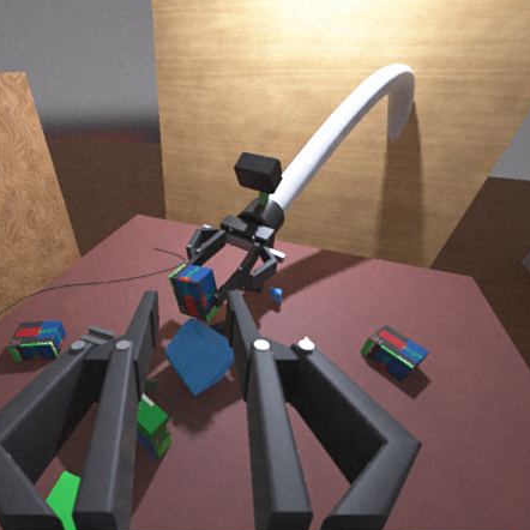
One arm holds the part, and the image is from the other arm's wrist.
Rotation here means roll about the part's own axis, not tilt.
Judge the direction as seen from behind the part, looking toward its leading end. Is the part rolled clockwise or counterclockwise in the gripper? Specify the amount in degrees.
16° clockwise

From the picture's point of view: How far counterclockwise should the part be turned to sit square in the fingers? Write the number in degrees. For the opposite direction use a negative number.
-16

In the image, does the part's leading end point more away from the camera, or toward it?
Toward

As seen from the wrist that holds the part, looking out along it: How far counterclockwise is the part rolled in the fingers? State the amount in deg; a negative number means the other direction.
-16
